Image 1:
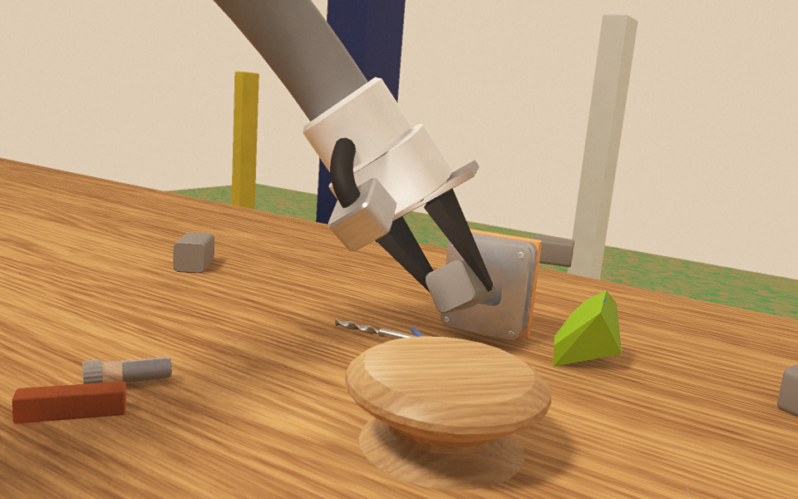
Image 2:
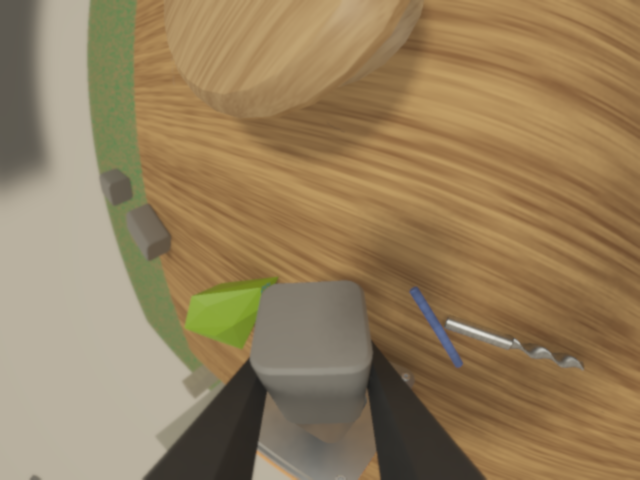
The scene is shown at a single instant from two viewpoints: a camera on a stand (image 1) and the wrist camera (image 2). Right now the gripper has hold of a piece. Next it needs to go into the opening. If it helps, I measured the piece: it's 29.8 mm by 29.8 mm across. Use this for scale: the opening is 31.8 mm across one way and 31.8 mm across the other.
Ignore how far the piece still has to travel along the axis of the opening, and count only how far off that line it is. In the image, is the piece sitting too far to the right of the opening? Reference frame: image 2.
No

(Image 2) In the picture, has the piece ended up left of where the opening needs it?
Yes

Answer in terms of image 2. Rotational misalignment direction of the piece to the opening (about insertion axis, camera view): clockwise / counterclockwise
counterclockwise

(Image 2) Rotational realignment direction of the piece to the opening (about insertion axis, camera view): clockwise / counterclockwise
clockwise

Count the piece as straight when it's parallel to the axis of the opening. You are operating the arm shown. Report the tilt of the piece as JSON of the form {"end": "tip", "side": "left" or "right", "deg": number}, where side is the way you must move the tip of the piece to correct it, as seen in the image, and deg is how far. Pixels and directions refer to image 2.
{"end": "tip", "side": "left", "deg": 4}

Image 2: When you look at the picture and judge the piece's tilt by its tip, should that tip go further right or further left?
The tip should go further left.

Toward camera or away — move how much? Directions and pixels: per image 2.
4.0 mm away from the camera.

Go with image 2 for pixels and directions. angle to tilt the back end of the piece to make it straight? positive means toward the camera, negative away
-9°

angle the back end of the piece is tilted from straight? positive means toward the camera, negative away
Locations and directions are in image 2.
+9°
